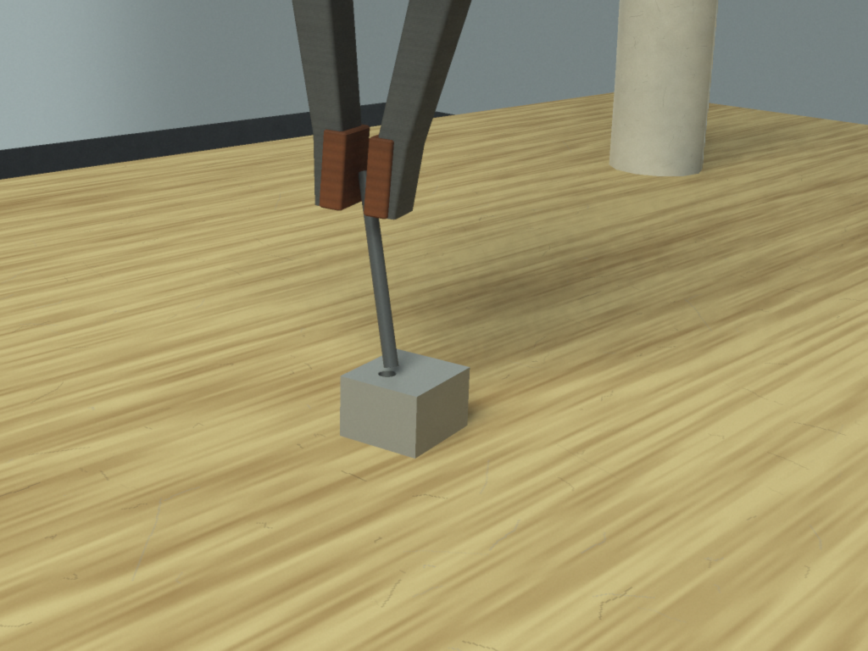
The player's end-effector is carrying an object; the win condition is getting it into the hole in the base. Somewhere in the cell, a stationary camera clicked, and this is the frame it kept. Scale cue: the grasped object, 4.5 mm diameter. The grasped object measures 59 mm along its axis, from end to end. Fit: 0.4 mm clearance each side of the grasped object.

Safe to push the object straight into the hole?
No. Tilt the object's top 9° right and 21° closer to the camera, pivoting on its tip. Move the object 1.2 mm left. Then slide it straight in.
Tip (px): [391, 367]
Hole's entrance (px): [387, 373]
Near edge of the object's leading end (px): [390, 367]
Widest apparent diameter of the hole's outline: 17 px
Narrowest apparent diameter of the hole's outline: 6 px
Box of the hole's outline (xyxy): [378, 370, 395, 376]
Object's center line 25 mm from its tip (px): [380, 283]
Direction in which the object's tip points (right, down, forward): [0.13, 0.99, -0.04]
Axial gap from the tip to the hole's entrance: 2.3 mm
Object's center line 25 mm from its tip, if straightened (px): [392, 286]
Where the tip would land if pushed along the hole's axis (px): [391, 374]
